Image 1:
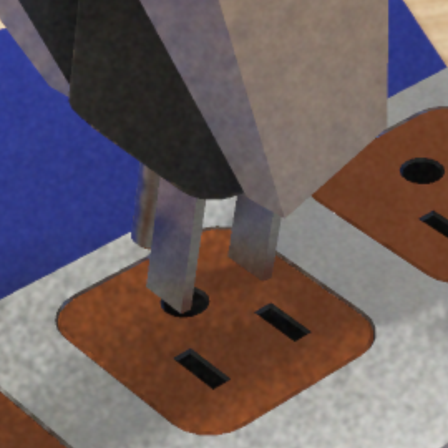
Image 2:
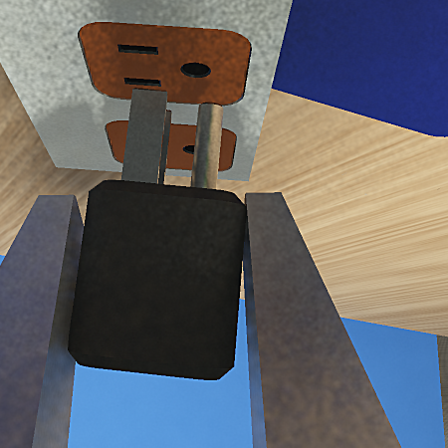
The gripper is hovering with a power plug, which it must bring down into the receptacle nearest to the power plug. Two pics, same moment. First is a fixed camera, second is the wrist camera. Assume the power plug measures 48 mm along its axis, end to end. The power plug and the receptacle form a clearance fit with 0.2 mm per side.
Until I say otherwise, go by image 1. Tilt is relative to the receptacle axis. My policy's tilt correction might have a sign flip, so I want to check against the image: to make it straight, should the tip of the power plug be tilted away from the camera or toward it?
The tip should be tilted away from the camera.

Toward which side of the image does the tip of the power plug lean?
Left

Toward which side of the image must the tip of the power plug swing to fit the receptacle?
Right

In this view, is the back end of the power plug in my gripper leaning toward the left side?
No

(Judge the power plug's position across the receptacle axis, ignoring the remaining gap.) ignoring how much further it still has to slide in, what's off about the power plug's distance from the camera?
it's too far

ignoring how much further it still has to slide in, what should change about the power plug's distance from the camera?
make it closer

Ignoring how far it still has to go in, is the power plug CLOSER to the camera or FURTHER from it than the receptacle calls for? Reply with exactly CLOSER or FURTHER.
FURTHER

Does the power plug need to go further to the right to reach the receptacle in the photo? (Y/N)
Y

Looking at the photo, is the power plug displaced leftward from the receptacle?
Yes
